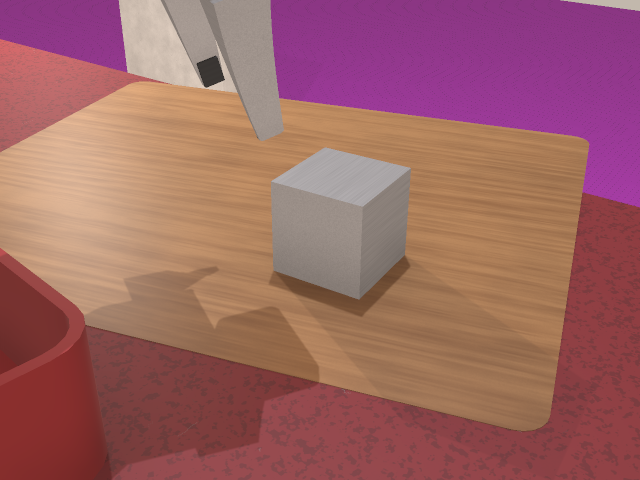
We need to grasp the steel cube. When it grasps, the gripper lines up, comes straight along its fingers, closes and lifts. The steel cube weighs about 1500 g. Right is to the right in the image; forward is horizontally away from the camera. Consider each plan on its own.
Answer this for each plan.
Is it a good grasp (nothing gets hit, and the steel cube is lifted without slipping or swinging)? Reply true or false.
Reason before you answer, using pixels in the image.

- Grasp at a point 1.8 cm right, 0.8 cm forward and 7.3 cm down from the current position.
Open fingertips: [254, 198] and [307, 260]
Their height above the table: 3.2 cm
Way in: clear.
The fingers overlap it by 2.6 cm from their tips.
They meet a corner or a slope.
That's too steep for friction to hold.
Answer: false

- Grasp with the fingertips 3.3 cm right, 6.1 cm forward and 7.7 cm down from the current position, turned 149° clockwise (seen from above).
Open fingertips: [256, 176] and [361, 209]
Their height above the table: 2.8 cm
Way in: a finger hits the steel cube at [373, 159].
Answer: false

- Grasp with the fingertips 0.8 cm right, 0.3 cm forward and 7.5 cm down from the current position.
Open fingertips: [237, 205] and [288, 269]
Their height above the table: 3.0 cm
Way in: clear.
Between the pads: nothing. They close 0.4 cm to the side of it.
Answer: false

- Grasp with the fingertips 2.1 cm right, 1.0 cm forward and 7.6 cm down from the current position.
Open fingertips: [259, 200] and [313, 262]
Their height above the table: 2.9 cm
Way in: clear.
The fingers overlap it by 2.9 cm from their tips.
They meet a corner or a slope.
That's too steep for friction to hold.
Answer: false

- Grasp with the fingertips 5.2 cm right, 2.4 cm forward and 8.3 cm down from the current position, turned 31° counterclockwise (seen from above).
Open fingertips: [284, 211] and [399, 248]
Their height above the table: 2.2 cm
Way in: clear.
The fingers overlap it by 3.9 cm from their tips.
Width at the pads: 5.8 cm
Once gripped, the pads press on it head-on.
Weight: about 1500 g
Center of mass: [341, 219]
The pads can hold that.
Answer: true

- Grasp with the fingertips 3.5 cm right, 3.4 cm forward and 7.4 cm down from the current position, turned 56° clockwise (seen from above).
Open fingertips: [271, 236] and [342, 183]
Their height above the table: 3.1 cm
Way in: clear.
The fingers overlap it by 2.8 cm from their tips.
Width at the pads: 5.7 cm
Once gripped, the pads press on it head-on.
Weight: about 1500 g
Center of mass: [341, 219]
That's more twist than the pads can resist.
Answer: false
